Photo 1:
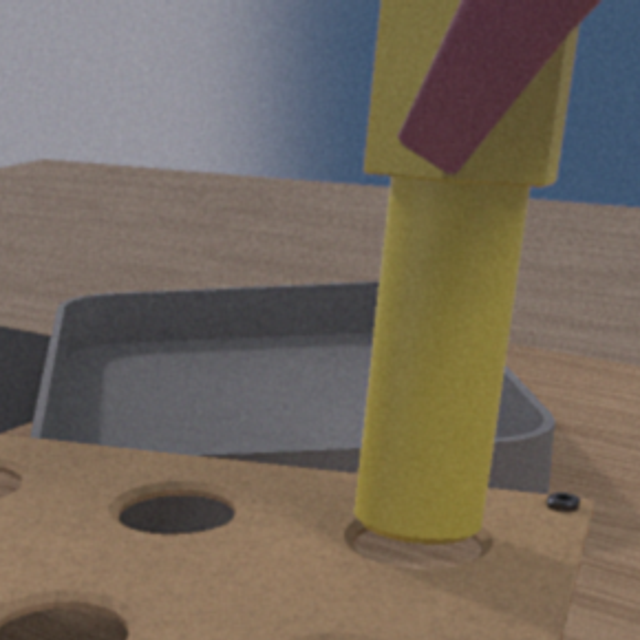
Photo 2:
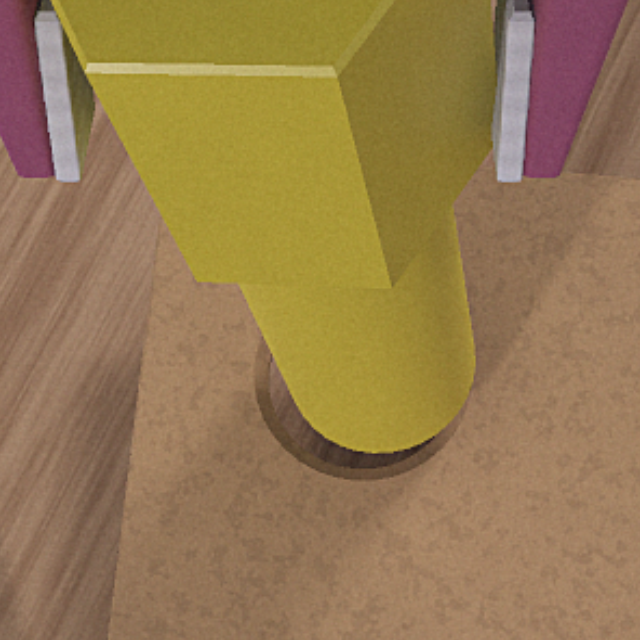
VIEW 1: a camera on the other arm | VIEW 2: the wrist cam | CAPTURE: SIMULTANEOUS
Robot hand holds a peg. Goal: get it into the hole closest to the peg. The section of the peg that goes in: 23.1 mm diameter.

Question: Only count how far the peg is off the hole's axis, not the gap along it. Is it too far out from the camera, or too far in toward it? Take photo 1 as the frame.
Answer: Too far in toward the camera, 2 mm.

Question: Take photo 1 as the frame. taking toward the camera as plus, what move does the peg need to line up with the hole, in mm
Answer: -2 mm

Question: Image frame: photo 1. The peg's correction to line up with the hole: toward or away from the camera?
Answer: Away

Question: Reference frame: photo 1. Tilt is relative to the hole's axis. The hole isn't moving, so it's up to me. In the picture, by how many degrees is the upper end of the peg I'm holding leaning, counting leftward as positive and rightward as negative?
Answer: -4°

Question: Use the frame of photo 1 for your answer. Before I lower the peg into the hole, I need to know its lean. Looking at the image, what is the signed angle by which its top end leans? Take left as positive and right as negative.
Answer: -4°

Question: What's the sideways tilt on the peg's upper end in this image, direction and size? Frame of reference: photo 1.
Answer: Right, 4°

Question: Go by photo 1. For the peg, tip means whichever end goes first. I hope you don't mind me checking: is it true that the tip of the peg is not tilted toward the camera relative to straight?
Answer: No
